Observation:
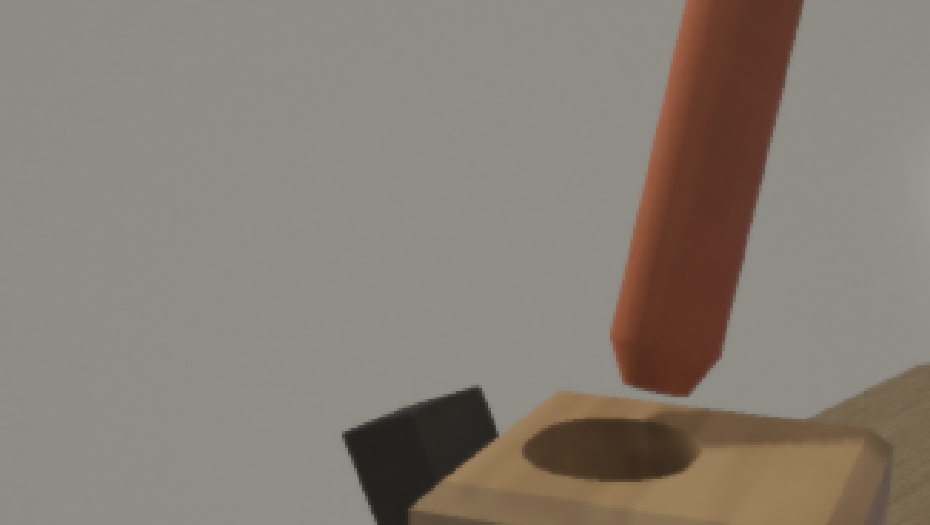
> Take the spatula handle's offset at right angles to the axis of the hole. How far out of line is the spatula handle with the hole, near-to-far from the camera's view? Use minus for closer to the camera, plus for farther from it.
+6.3 mm
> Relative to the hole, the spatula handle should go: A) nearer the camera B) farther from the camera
A
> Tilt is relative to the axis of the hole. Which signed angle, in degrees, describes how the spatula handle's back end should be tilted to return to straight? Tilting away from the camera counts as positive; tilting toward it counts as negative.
-11°
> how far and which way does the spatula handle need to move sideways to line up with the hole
3.6 mm left
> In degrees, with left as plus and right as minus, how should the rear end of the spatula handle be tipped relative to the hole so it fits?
+10°
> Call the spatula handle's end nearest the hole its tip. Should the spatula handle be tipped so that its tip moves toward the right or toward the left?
Its tip should move toward the right.
